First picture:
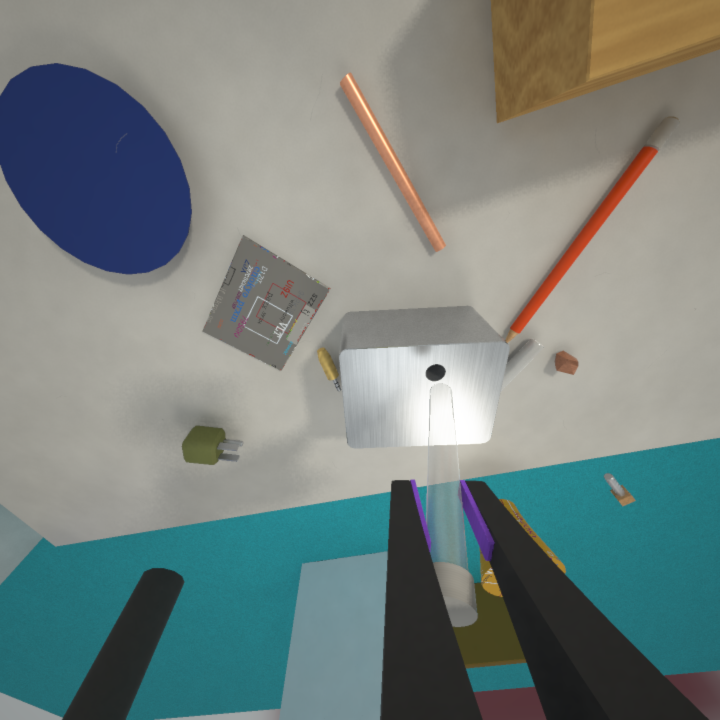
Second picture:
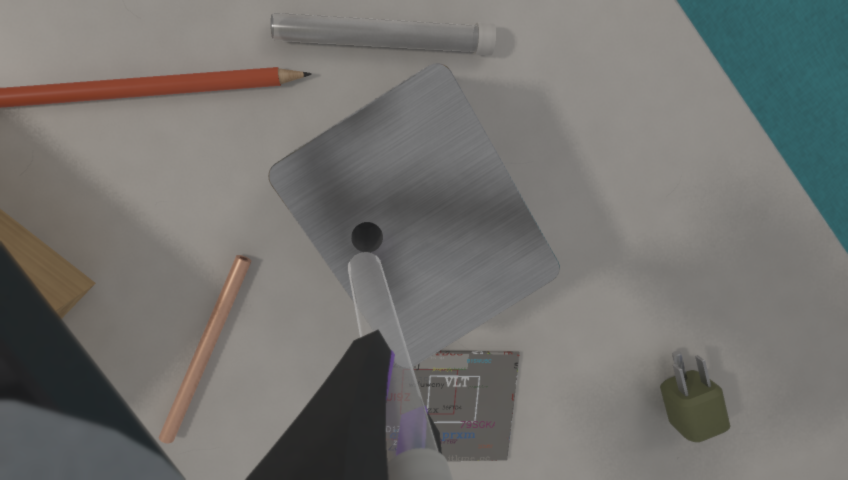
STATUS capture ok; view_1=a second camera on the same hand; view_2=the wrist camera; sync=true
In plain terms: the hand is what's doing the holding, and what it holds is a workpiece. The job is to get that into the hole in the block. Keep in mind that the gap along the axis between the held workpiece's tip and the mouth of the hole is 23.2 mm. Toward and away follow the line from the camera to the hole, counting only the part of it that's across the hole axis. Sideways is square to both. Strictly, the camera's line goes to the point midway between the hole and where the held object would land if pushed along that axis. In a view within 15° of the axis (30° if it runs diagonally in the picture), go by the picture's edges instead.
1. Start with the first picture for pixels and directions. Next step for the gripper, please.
Tilt the workpiece's back end 11 degrees to the right and 6 degrees away from the viewer, pivoting on its tip. Move the workpiece 1.2 mm to the right and 4.4 mm away from the viewer. Then guide it straight in.
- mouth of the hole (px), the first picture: (435, 372)
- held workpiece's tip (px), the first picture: (440, 391)
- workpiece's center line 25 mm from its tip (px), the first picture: (441, 423)
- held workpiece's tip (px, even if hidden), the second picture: (364, 265)
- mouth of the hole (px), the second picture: (367, 237)
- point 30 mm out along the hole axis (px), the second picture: (369, 258)
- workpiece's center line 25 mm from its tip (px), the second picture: (373, 305)
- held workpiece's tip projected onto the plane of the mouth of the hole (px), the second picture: (363, 248)
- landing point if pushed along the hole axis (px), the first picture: (431, 367)

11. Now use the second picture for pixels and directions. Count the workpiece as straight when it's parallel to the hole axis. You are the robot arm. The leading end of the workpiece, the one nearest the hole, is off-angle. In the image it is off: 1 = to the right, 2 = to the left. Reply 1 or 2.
2

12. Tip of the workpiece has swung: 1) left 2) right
1
